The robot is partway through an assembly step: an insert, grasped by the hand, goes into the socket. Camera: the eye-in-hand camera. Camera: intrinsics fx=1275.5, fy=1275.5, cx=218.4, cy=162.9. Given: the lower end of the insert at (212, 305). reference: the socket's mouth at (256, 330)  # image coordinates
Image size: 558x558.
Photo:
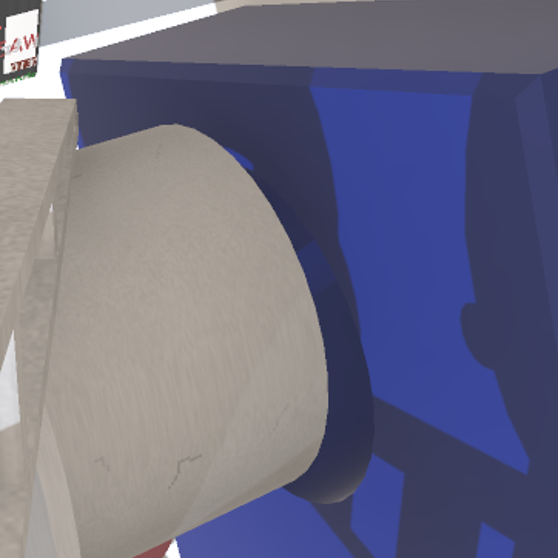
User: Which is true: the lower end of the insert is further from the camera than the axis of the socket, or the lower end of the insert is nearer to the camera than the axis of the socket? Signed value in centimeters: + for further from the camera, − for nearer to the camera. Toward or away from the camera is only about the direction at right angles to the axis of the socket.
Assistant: -0.4
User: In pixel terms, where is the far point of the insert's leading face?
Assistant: (144, 336)
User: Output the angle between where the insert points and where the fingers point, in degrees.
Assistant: 57.2
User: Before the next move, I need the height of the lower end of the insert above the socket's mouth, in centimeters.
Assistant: 0.6
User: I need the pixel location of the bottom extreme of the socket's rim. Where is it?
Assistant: (329, 503)
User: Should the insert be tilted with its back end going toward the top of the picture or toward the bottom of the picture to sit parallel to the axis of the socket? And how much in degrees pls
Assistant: 1.6 degrees down
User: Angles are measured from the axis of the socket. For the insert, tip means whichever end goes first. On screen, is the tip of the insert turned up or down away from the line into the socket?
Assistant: down
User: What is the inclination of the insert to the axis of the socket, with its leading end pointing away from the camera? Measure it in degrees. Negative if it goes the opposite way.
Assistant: 1.4
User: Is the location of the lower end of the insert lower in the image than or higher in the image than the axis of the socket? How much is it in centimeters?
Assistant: 0.4 cm higher
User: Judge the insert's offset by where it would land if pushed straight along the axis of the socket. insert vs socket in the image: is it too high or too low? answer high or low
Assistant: high
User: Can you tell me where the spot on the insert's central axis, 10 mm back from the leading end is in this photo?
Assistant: (131, 336)
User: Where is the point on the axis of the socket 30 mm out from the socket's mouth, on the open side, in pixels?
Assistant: (10, 437)
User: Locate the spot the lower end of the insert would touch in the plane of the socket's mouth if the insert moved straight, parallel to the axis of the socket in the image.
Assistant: (255, 287)
